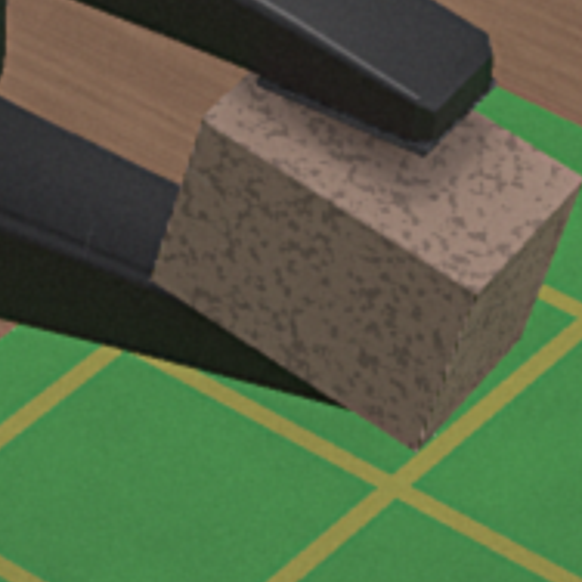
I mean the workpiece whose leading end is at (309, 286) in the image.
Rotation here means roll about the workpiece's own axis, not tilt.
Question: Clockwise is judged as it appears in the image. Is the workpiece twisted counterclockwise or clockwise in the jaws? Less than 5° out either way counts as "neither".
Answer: clockwise

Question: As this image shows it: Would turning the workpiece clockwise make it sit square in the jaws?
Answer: no

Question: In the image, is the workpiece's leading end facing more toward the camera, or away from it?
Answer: toward

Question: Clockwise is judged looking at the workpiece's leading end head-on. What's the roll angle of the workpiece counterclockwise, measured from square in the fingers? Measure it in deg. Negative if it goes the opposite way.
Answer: -12

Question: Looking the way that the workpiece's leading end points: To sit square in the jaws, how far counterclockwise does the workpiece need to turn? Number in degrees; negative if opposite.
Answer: -12
